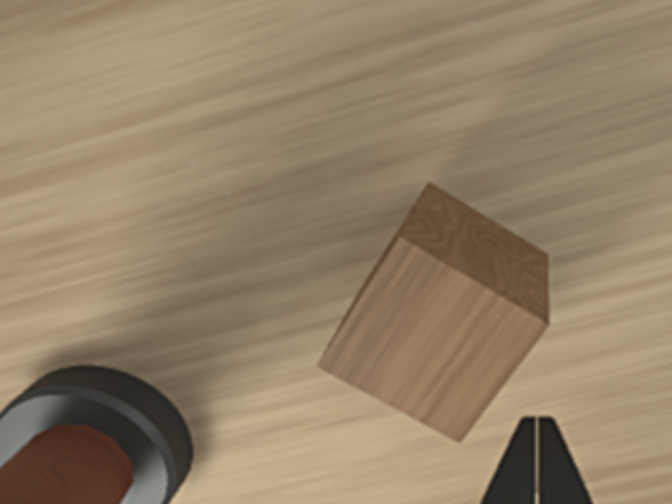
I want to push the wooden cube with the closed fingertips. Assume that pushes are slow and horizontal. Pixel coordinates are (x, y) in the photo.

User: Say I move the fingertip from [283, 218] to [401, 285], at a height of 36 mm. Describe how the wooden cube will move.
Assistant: It slides along with almost no turn.
